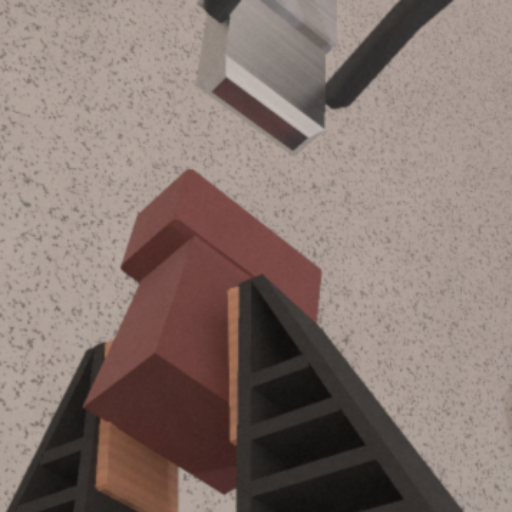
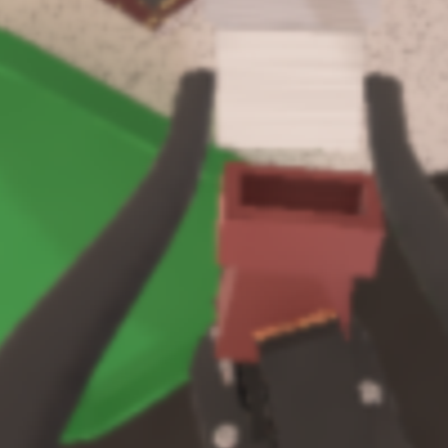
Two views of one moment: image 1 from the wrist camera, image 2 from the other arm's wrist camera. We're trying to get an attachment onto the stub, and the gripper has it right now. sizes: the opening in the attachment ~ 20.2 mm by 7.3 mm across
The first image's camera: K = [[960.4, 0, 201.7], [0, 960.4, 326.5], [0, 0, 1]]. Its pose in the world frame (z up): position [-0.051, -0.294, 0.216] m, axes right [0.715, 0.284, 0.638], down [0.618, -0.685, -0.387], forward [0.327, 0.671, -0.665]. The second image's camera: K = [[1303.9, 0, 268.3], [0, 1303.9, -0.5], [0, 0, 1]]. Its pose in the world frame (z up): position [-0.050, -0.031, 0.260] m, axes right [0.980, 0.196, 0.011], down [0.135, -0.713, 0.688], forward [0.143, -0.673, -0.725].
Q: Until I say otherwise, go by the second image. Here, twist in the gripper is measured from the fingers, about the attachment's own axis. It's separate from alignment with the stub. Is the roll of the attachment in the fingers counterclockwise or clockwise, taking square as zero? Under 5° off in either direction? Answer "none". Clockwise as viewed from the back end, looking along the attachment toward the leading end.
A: Counterclockwise
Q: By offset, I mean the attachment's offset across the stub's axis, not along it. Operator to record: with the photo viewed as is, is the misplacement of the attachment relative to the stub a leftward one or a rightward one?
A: Rightward
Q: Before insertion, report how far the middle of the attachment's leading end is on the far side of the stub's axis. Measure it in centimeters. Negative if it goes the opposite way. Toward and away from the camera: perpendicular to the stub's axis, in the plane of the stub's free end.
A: +0.8
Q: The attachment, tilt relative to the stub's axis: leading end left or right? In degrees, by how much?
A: 5.1° right
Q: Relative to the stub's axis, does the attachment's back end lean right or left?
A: Left
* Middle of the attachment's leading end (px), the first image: (230, 243)
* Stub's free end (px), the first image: (260, 115)
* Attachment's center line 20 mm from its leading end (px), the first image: (209, 342)
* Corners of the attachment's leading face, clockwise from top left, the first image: (134, 216), (190, 165), (325, 270), (265, 312)
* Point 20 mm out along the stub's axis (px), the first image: (254, 202)
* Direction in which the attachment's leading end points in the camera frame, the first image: [0.15, -0.70, 0.70]
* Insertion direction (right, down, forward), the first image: [0.09, -0.75, 0.66]
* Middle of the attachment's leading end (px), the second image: (302, 193)
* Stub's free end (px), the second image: (288, 139)
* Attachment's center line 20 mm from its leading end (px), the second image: (289, 275)
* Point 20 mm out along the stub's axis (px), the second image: (285, 232)
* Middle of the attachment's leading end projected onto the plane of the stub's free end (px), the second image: (306, 101)
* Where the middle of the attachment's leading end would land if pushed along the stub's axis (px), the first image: (238, 156)
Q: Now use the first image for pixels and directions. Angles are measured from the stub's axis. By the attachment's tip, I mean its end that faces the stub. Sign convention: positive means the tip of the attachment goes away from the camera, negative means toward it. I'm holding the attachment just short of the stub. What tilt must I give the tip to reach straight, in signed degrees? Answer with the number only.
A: -3.2
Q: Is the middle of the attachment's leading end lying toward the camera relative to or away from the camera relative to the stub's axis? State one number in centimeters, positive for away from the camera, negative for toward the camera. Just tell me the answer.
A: +0.8
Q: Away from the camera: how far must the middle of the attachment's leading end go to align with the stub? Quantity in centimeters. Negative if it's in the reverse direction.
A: -0.8
